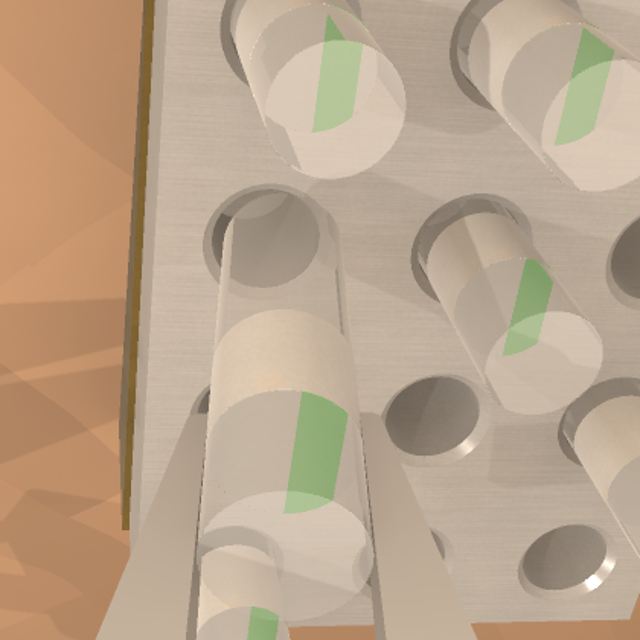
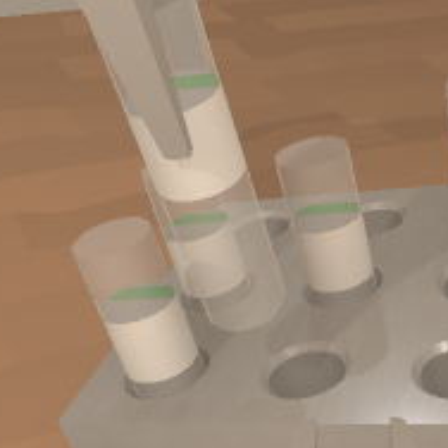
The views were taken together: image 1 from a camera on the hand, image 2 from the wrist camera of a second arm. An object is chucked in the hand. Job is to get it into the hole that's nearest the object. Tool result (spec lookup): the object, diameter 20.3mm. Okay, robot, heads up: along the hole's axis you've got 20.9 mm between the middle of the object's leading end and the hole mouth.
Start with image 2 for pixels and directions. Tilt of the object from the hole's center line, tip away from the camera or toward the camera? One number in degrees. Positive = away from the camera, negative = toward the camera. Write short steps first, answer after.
If it were straight, the object would be seen about 60° from end-on
It's seen about 52° from end-on
Its back end leans 60 - 52 = 8° toward the camera, so its tip points away from the camera
Answer: 8

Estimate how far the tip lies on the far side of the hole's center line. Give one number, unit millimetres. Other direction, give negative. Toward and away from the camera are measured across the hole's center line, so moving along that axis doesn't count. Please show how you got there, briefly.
Image 2: tip at [248, 306], hole at [305, 369]
Image 1: tip at [282, 244], hole at [267, 244]
Let g be the gap along the axis, d the offset away from image 2's camera, and s the offset to the right in image 2
s ≈ -9.4 mm
In image 2 it looks 19.0 mm out along the axis: 0.82 g + 0.57 d + 0.02 s = 19.0
In image 1 it looks 2.5 mm across the axis (right is positive): 0.99 d + 0.11 s = 2.5
Solving: g = 20.9 mm, d = 3.6 mm
Answer: 3.6
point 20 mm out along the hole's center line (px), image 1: [281, 293]
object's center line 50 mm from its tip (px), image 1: [284, 418]
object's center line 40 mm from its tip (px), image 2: [198, 168]
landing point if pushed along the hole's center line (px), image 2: [268, 372]
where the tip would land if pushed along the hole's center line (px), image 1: [267, 195]

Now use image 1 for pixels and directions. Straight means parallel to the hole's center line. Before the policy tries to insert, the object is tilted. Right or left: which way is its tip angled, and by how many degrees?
Right, 8 degrees

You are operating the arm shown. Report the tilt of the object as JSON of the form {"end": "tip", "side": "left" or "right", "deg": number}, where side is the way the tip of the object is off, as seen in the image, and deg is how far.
{"end": "tip", "side": "right", "deg": 8}
